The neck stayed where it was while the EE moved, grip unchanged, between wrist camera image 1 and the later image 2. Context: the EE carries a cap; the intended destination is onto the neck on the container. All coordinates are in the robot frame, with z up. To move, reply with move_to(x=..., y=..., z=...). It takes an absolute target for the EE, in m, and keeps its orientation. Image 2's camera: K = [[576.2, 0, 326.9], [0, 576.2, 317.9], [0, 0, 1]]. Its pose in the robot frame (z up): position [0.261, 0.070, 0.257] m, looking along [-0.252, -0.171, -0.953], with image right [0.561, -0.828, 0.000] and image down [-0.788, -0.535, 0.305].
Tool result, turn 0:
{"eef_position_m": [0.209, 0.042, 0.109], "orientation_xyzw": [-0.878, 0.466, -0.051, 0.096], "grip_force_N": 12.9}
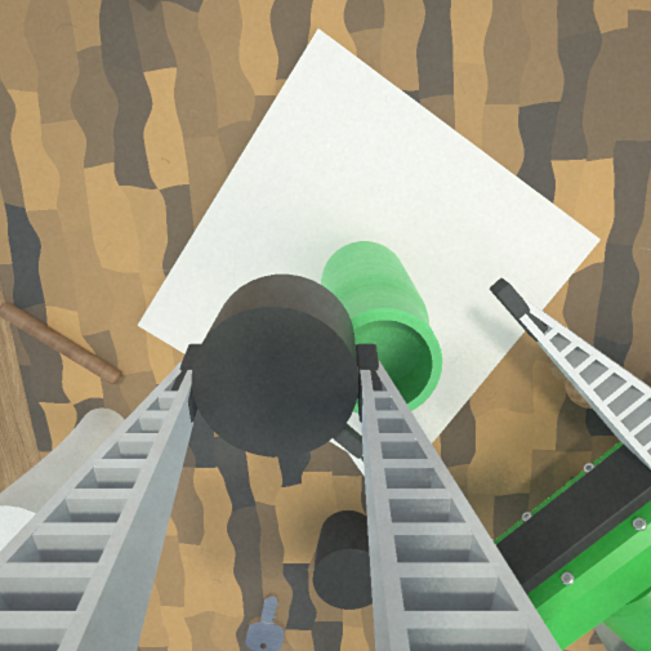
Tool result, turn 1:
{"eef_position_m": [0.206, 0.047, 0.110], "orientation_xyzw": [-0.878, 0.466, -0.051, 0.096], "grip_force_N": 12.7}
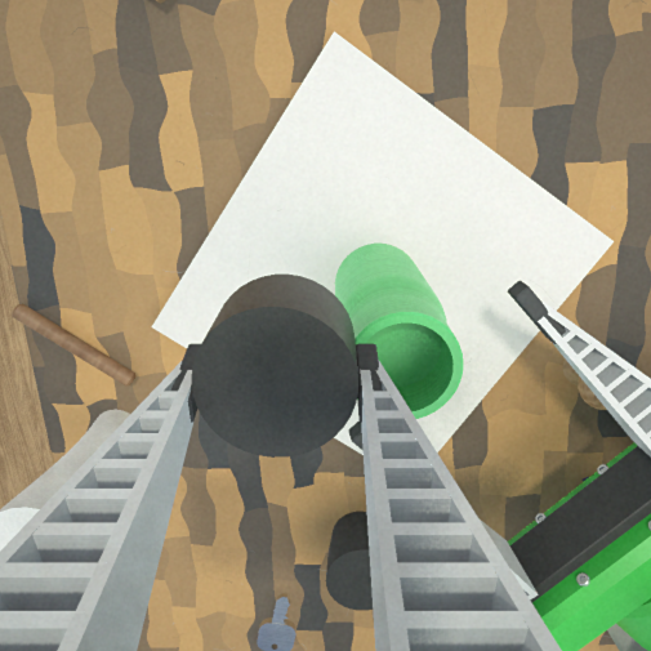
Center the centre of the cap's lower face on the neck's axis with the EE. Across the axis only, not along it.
move_to(x=0.218, y=0.013, z=0.110)
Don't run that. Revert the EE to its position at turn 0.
move_to(x=0.209, y=0.042, z=0.109)
